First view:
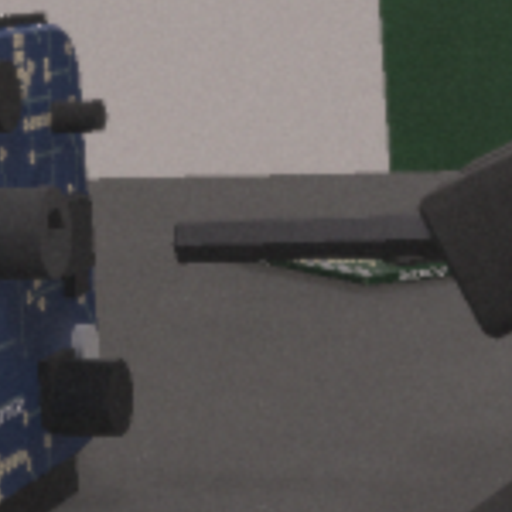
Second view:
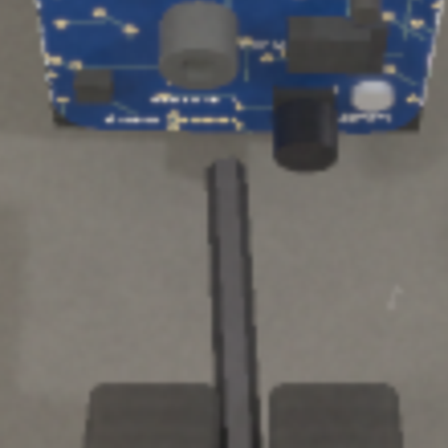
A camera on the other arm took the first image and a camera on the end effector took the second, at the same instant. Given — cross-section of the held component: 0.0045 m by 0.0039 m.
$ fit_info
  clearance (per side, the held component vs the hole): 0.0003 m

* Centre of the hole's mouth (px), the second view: (198, 69)
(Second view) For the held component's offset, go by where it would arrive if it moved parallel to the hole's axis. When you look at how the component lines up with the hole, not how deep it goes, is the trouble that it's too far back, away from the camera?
Yes
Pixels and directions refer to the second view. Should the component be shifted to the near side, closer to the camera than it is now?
Yes
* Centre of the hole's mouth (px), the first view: (55, 232)
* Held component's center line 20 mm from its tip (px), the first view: (388, 236)
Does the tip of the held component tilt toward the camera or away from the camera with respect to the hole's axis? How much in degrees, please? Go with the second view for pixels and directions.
0°
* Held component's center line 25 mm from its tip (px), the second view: (236, 393)
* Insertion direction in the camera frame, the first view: [-0.91, 0.05, 0.42]
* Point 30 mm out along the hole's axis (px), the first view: (364, 227)
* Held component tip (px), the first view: (177, 242)
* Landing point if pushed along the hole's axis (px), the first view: (68, 243)
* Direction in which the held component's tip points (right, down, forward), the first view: [-0.93, 0.06, 0.36]
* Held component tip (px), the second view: (226, 165)
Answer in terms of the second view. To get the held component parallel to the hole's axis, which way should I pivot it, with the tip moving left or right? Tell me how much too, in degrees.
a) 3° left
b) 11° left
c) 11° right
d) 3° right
d
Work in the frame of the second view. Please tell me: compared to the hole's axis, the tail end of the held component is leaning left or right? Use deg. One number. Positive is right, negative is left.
3
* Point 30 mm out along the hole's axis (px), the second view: (189, 327)
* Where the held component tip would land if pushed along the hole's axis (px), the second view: (227, 77)
